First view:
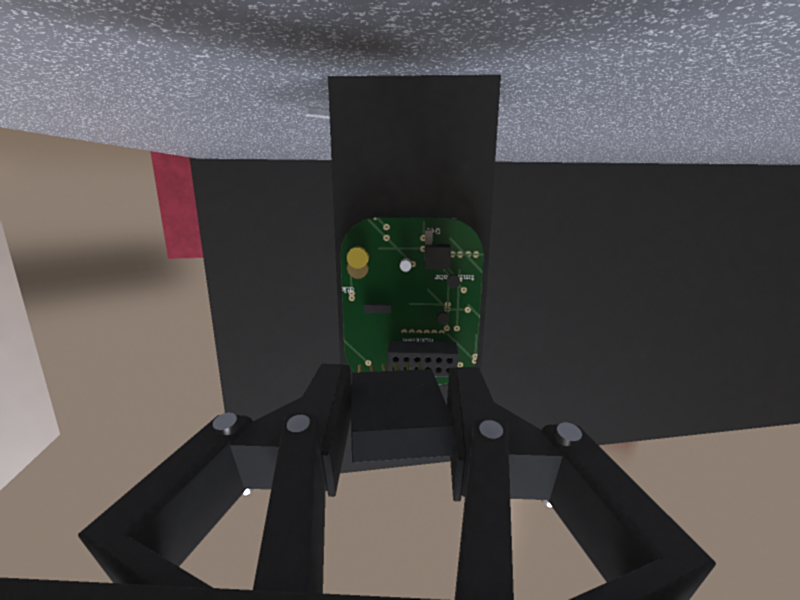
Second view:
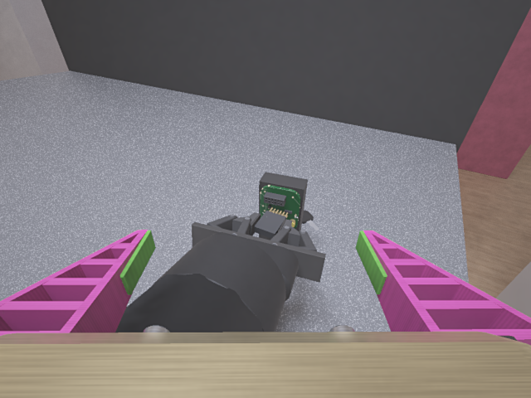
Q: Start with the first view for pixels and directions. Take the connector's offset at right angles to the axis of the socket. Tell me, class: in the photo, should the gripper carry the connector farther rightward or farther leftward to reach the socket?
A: It should carry it farther rightward.
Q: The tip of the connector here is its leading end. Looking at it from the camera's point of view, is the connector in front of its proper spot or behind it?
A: front
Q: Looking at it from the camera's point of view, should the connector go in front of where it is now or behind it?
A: behind
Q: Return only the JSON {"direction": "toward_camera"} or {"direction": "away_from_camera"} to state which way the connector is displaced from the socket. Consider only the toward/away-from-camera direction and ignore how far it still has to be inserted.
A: {"direction": "toward_camera"}
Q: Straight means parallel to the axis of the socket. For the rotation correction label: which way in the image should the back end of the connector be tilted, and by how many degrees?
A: Left, 9°
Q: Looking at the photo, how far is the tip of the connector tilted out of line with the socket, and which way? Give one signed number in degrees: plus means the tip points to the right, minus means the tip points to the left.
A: -9°
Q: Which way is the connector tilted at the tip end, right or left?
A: Left
